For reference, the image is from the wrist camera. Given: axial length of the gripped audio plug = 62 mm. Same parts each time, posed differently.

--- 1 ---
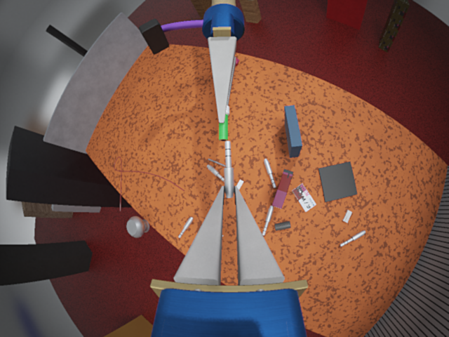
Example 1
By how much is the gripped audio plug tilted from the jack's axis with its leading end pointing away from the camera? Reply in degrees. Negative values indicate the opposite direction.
+0.1

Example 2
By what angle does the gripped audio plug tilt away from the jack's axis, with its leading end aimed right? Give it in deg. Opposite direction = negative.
-2.1
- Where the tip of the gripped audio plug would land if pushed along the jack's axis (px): (227, 139)
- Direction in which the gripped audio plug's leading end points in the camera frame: [-0.04, -0.99, 0.11]
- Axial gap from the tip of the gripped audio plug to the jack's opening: 2.8 mm

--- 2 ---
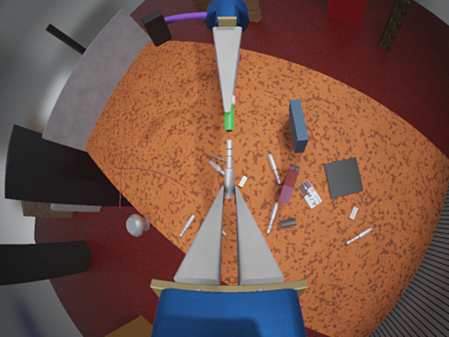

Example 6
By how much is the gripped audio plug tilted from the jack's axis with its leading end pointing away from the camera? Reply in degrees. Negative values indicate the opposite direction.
-13.1

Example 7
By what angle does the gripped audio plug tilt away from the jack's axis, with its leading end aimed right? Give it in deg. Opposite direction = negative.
+0.2
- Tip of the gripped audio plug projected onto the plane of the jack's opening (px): (229, 129)
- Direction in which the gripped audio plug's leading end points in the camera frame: [0.00, -0.99, -0.12]
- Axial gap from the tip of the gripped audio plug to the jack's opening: 11.6 mm

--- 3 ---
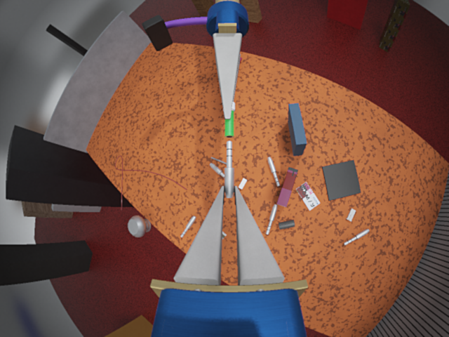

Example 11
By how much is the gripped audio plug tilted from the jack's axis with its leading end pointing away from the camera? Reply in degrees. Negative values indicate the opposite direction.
0.0

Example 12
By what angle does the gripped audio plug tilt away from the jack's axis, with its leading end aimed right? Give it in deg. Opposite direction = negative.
0.0
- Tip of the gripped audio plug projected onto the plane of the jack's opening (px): (229, 136)
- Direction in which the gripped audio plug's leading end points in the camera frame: [0.00, -0.99, 0.11]
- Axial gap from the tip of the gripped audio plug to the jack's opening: 5.6 mm

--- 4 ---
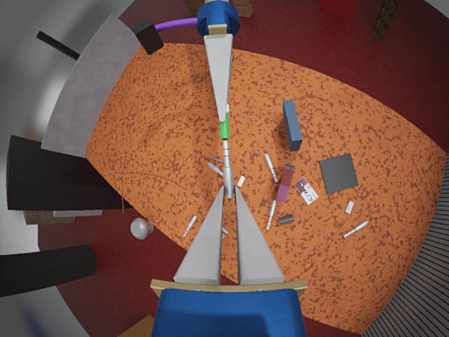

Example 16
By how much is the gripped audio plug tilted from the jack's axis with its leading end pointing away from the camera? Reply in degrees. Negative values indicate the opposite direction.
+0.7

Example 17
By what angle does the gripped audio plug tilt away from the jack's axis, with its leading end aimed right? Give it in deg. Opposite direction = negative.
-2.0
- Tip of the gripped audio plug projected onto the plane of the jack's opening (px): (225, 137)
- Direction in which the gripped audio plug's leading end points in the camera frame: [-0.09, -0.99, 0.09]
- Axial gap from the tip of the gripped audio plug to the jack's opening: 4.1 mm

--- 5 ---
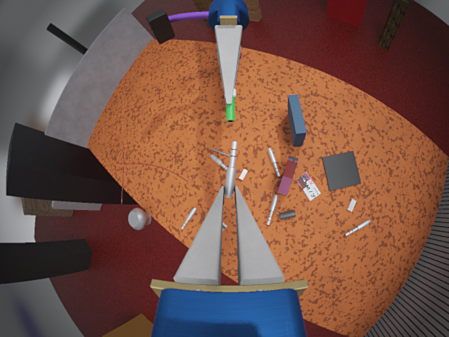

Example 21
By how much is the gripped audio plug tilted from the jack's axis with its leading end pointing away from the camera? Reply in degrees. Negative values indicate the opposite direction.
+0.6

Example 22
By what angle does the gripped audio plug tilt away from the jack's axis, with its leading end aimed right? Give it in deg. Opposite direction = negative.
+6.8
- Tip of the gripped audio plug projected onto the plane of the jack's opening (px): (234, 121)
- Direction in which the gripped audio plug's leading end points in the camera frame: [0.12, -0.99, 0.11]
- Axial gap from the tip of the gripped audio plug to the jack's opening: 24.9 mm
